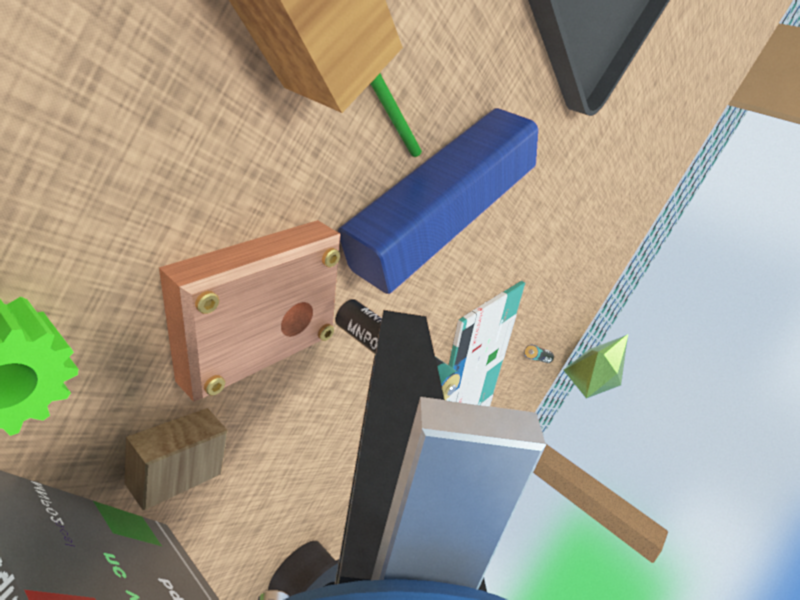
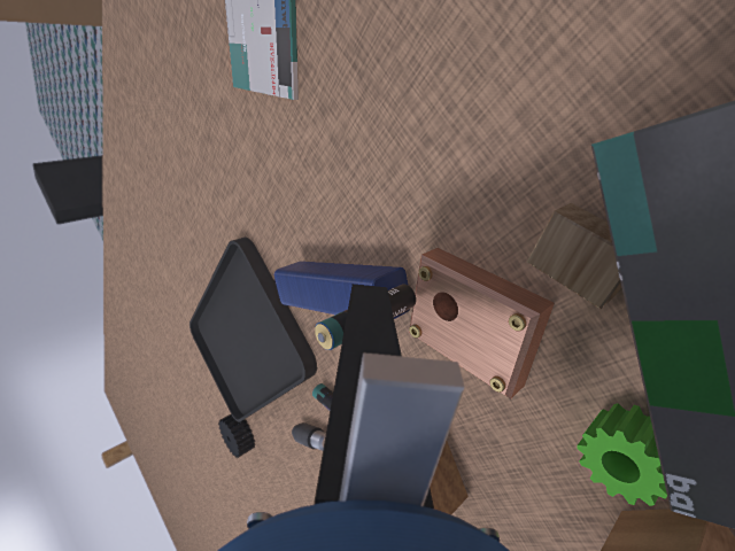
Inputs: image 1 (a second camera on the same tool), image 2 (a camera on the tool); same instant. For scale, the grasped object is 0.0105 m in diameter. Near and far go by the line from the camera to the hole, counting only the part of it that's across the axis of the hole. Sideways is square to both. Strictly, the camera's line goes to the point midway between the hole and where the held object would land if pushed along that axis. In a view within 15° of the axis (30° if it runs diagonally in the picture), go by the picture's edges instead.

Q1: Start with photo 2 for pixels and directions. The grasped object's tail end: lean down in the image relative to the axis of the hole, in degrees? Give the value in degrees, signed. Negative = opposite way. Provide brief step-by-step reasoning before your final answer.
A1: Tip at (407, 295)
30 mm back along its center line: (353, 322)
If it were straight, that would be at (353, 323)
The difference has a component of 0.8 px up in the image
At about 2.72 px/mm, that's 0.8 / 2.72 = 0.3 mm
Its tail end leans asin(0.3 / 30) = 1° that way, so its tip points down in the image
Answer: -1
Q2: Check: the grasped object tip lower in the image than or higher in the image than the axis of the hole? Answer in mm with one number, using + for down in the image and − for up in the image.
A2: -11.2
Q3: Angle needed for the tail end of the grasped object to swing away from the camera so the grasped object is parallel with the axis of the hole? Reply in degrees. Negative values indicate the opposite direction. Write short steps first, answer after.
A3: If it were straight, the grasped object would be seen about 48° from end-on
It's seen about 47° from end-on
Its tail end leans 48 - 47 = 1° toward the camera, so its tip points away from the camera
Answer: 1
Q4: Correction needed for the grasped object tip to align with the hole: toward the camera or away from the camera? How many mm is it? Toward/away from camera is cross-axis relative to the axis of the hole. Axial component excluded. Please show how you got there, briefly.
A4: Photo 2: tip at (407, 295), hole at (445, 306)
Photo 1: tip at (346, 312), hole at (297, 319)
Let g be the gap along the axis, d the offset away from photo 2's camera, and s the offset downward in photo 2
s ≈ -11.2 mm
In photo 2 it looks 11.1 mm out along the axis: 0.69 g + 0.72 d + 0.03 s = 11.1
In photo 1 it looks -11.7 mm across the axis (down is positive): -0.98 d + 0.18 s = -11.7
Solving: g = 6.3 mm, d = 9.9 mm
Answer: toward, 9.9 mm
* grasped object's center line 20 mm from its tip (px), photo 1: (389, 344)
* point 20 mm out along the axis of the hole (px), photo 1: (338, 352)
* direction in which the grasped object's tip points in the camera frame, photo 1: [-0.71, -0.48, 0.51]
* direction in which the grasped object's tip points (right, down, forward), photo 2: [0.72, -0.29, 0.63]
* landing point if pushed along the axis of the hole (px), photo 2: (416, 290)
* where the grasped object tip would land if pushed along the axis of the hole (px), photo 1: (333, 303)
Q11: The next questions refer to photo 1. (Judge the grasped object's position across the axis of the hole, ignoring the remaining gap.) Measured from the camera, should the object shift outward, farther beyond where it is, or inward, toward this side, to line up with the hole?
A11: Inward
